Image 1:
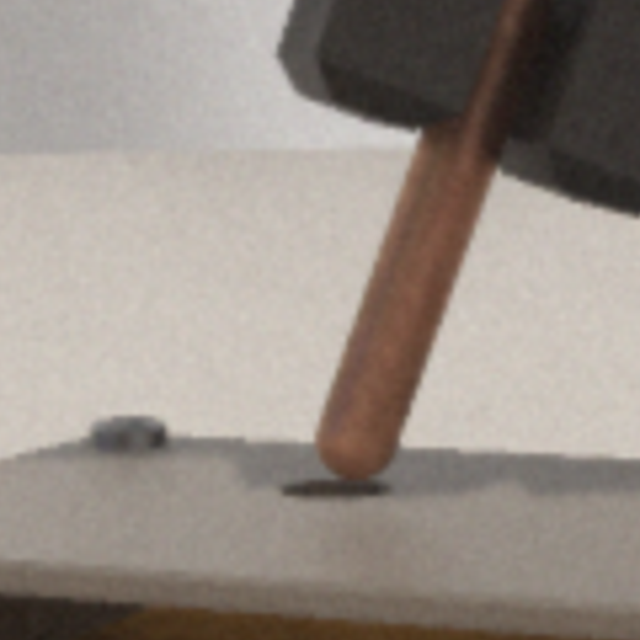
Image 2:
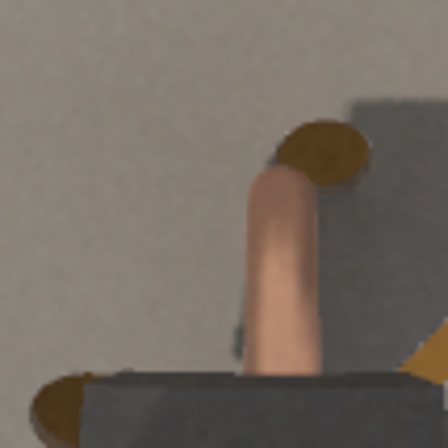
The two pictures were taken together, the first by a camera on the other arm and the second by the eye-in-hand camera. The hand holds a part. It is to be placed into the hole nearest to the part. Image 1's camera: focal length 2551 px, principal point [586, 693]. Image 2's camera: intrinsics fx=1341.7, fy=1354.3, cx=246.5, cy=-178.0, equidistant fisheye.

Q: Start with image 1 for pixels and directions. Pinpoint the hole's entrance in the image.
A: [336, 488]
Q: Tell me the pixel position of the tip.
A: [342, 477]
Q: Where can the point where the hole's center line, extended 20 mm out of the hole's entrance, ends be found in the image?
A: [325, 168]
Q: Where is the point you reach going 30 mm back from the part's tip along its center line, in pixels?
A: [507, 12]
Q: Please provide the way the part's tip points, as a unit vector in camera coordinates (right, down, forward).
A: [-0.35, 0.93, 0.15]
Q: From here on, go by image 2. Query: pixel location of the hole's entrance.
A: [324, 161]
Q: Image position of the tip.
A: [281, 171]
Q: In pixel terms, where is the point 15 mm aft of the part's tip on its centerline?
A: [281, 352]
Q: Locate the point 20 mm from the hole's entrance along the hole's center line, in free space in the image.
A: [336, 340]
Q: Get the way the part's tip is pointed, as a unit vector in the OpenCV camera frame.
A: [0.01, -0.66, 0.75]
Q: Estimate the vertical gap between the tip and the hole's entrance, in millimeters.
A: 1 mm
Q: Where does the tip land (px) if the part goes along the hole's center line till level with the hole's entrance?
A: [281, 161]
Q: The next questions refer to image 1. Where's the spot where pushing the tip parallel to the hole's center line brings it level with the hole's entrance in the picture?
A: [343, 497]
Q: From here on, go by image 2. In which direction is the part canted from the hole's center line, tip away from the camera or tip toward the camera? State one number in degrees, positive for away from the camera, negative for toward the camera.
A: -21
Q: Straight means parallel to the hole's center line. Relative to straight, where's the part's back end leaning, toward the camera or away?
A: It's leaning away from the camera.
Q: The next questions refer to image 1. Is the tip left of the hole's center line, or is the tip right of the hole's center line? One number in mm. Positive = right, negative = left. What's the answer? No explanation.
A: 0
